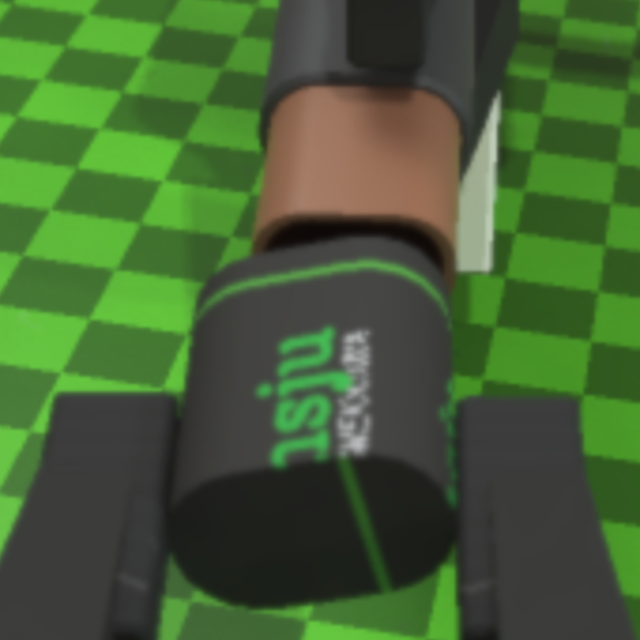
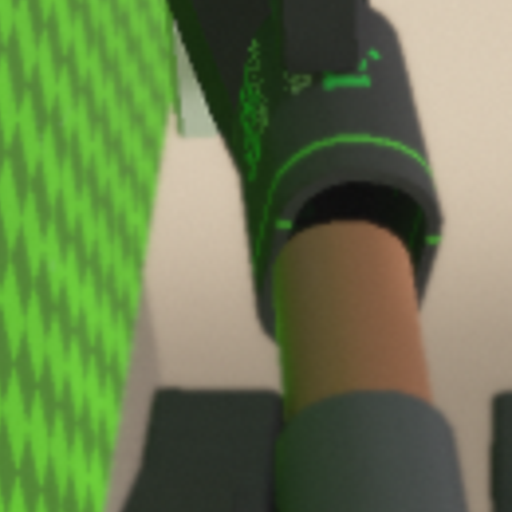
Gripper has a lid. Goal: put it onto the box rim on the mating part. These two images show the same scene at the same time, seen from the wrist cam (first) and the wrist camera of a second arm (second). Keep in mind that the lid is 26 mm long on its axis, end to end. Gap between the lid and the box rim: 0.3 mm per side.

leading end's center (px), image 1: (322, 313)
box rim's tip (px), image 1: (353, 267)
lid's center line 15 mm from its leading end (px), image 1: (316, 433)
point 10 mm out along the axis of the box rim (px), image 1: (346, 337)
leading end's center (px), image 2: (349, 270)
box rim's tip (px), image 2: (343, 312)
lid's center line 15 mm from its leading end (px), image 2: (330, 165)
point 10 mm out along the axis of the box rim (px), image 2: (334, 239)
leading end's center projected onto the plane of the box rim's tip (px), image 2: (357, 331)
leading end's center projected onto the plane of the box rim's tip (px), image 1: (329, 256)

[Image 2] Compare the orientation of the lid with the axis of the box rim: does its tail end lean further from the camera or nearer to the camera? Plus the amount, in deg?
nearer, 2°

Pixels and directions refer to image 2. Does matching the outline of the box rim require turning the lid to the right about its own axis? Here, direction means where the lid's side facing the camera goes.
no

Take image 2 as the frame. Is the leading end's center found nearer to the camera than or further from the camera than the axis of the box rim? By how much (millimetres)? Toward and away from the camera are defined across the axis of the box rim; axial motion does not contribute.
further, 2 mm

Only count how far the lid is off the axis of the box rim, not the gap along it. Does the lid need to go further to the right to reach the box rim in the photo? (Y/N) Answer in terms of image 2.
N

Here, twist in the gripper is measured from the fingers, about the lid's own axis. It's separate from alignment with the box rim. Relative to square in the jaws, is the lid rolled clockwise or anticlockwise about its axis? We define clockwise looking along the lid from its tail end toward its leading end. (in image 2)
anticlockwise

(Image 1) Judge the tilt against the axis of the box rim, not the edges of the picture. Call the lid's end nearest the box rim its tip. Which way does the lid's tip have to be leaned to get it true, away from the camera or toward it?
Away
